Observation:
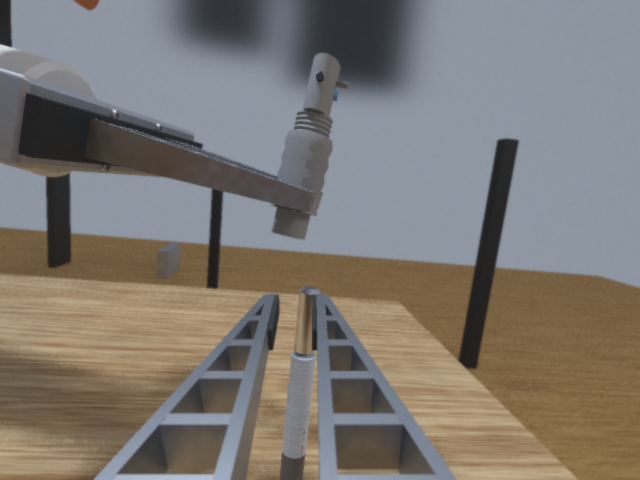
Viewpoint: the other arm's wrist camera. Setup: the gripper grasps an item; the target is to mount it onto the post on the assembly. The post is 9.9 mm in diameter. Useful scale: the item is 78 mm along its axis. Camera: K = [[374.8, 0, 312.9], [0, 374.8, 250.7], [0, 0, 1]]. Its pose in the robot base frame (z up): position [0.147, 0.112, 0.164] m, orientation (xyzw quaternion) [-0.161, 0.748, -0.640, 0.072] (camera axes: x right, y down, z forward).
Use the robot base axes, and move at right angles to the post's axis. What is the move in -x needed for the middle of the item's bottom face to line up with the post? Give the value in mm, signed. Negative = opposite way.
12.8
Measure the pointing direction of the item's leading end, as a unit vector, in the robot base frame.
[0.09, 0.13, -0.99]
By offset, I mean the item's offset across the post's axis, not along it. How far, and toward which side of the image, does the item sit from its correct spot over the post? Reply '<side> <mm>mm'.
left 12.4mm
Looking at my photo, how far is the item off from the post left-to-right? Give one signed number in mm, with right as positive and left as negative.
-12.4 mm
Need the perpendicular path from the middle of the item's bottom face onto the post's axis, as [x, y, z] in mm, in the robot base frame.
[-12.8, -1.0, 0.0]
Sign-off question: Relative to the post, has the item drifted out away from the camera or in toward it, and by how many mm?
Out away from the camera, 3.5 mm
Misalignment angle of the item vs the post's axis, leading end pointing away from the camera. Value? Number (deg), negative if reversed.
-5
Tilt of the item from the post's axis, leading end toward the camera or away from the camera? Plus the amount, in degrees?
5 degrees toward
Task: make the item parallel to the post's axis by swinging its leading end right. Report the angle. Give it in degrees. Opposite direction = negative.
8
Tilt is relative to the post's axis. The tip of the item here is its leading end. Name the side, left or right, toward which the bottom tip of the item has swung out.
left
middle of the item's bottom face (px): (288, 235)
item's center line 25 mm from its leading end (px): (300, 182)
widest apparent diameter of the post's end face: 13 px
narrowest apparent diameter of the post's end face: 4 px
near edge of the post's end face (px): (310, 289)
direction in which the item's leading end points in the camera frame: [-0.23, 0.97, 0.07]
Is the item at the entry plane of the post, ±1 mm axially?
no
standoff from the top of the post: 22.6 mm
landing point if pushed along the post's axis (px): (284, 283)
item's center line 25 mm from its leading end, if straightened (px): (293, 180)
